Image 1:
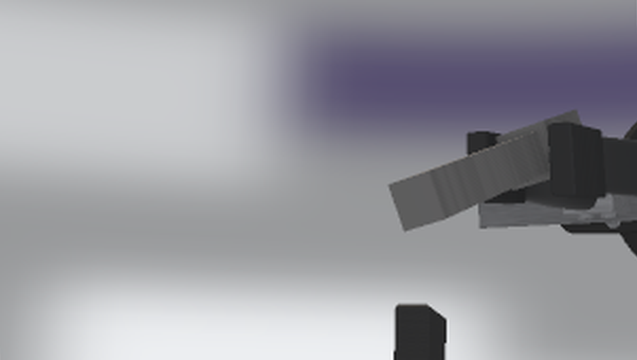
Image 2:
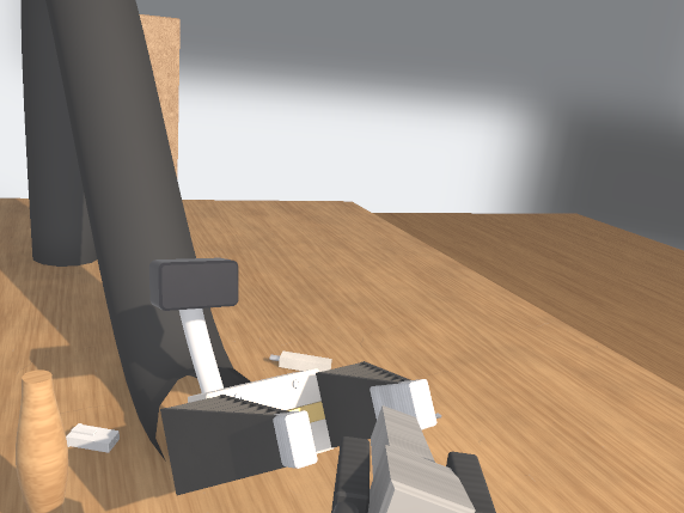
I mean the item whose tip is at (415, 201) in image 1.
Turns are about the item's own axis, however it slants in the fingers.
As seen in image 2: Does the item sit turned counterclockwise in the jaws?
No

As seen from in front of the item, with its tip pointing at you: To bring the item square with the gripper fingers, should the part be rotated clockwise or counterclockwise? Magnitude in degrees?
Clockwise, 12°
